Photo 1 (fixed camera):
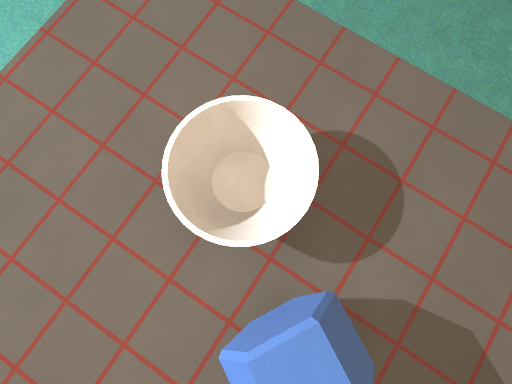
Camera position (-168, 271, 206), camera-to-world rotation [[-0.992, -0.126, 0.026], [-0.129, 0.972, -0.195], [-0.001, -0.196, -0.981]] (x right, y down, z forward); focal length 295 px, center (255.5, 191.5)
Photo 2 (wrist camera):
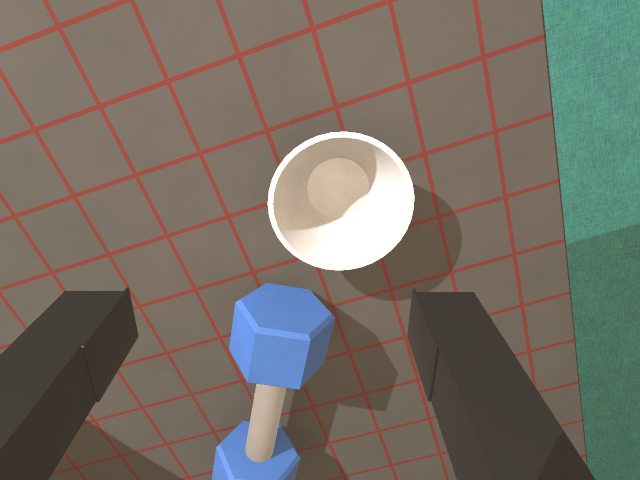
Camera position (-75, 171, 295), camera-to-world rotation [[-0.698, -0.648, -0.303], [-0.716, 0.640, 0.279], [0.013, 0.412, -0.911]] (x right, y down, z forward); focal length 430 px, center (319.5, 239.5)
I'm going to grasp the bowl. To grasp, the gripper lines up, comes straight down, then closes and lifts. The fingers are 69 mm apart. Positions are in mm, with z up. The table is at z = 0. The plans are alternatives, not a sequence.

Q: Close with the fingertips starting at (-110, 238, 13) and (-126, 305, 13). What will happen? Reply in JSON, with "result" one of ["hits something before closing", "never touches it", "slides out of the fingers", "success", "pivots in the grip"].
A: {"result": "hits something before closing"}

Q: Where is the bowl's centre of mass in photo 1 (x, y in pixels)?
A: (242, 176)

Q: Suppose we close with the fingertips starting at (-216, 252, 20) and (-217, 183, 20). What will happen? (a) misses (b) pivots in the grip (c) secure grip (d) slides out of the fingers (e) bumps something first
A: a
